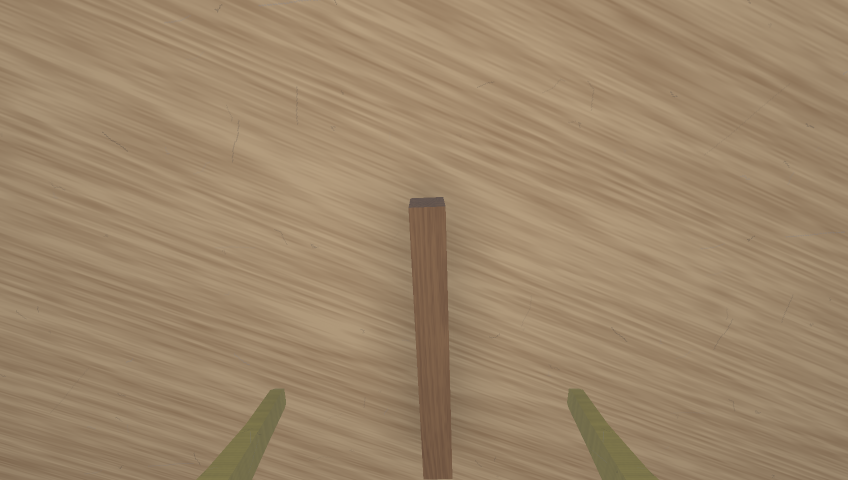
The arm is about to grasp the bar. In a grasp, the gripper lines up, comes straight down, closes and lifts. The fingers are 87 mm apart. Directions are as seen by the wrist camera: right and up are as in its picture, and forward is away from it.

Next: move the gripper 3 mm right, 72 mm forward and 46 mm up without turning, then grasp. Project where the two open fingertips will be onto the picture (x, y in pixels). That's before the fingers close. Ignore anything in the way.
[344, 243] and [517, 243]

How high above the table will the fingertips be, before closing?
28 mm

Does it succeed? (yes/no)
no
